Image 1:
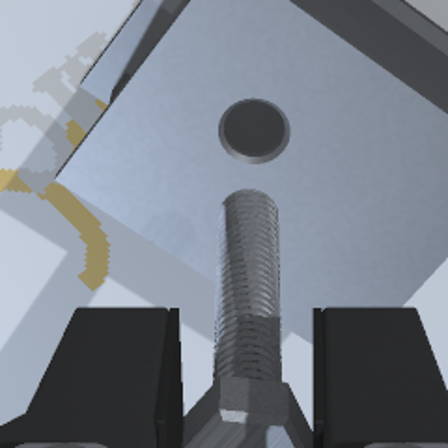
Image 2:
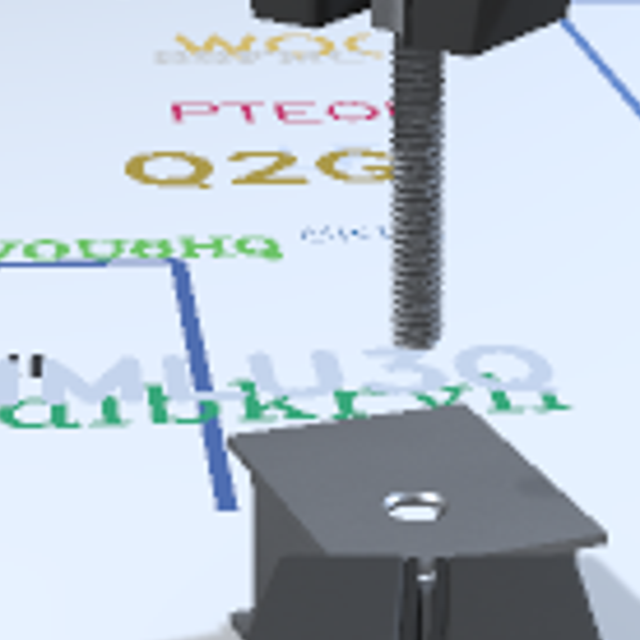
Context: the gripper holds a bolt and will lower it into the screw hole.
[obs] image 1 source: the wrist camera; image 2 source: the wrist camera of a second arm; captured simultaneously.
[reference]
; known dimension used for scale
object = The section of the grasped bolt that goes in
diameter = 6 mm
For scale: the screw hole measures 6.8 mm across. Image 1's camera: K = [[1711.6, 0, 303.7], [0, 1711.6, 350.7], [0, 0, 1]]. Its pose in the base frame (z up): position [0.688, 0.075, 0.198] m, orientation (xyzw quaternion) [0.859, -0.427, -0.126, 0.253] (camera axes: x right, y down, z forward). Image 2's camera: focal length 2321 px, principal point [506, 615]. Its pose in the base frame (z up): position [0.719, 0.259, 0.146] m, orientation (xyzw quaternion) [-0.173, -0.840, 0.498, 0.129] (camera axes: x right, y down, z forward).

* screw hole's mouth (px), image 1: [254, 131]
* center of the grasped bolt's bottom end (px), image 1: [248, 214]
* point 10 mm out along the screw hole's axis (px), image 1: [251, 173]
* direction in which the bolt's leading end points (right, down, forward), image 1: [-0.02, -0.54, 0.84]
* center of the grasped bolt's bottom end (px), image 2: [416, 342]
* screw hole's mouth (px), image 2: [416, 506]
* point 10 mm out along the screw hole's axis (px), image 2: [418, 429]
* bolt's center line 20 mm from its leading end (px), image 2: [417, 172]
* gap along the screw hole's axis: 21.3 mm
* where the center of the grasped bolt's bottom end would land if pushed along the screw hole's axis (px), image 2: [411, 509]
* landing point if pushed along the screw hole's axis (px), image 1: [253, 121]
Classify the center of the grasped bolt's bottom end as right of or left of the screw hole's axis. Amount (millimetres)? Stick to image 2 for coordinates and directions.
0.6 mm left
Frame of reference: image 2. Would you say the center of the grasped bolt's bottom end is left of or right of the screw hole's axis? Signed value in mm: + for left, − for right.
+0.6
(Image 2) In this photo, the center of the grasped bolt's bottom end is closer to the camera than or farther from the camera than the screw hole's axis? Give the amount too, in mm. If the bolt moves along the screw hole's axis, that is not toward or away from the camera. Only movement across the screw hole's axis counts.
1.1 mm closer
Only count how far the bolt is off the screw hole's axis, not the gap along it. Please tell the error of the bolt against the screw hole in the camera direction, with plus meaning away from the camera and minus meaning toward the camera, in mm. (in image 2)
-1.1 mm
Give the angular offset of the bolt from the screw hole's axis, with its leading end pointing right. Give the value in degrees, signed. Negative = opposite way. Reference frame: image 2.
+1
